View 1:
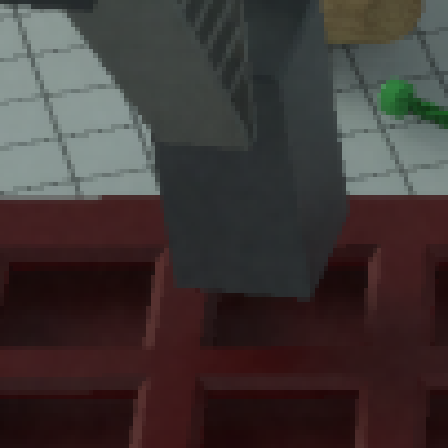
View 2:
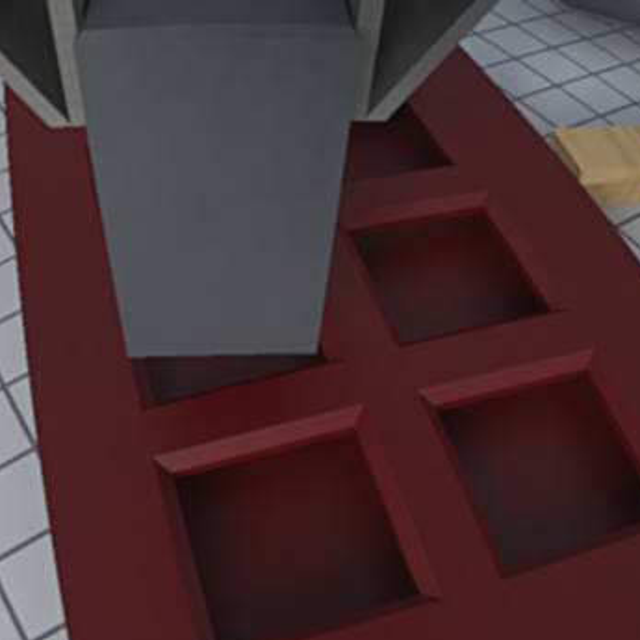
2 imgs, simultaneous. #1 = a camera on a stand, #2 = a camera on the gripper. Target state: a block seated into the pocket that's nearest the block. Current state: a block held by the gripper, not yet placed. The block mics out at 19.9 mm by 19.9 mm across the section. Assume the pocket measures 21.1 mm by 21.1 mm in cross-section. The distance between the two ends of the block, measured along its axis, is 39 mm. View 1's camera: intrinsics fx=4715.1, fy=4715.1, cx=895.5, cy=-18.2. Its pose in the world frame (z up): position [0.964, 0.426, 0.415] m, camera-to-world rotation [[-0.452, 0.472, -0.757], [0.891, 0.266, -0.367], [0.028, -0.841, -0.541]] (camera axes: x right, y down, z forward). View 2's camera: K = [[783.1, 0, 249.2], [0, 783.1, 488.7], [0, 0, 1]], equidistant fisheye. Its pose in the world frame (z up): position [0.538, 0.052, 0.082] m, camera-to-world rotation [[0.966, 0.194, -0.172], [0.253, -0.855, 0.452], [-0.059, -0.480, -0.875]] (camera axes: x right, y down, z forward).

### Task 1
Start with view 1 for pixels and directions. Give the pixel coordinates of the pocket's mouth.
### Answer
(291,295)
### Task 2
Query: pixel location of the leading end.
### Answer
(264,252)
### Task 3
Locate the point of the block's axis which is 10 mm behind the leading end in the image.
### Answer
(255,197)
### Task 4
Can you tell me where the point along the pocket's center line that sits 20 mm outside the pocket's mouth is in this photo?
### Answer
(285,181)
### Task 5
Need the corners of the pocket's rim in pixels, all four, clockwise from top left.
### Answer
(222,252), (369,251), (362,339), (212,340)
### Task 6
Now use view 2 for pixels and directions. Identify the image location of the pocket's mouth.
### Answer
(219,309)
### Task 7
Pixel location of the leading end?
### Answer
(220,287)
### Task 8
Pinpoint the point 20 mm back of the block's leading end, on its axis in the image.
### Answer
(218,151)
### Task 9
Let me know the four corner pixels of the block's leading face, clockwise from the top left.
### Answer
(143,232), (296,229), (308,351), (136,355)
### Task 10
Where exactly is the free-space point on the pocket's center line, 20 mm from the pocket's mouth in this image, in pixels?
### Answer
(203,184)
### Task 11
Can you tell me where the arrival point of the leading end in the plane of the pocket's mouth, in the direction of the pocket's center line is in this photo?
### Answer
(226,330)
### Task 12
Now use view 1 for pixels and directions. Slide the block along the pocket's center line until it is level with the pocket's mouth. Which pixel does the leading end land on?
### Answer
(266,295)
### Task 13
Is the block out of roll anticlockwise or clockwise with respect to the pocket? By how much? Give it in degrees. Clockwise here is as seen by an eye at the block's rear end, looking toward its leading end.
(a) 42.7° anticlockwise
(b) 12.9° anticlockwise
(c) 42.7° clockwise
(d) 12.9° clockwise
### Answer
d
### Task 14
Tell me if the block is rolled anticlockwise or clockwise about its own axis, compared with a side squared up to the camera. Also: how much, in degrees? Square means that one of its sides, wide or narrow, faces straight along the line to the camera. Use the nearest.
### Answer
21.9° clockwise
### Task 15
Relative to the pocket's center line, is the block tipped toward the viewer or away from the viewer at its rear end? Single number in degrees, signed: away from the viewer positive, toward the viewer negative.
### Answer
-3.1
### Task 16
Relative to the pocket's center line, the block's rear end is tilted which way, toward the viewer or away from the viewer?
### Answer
Toward
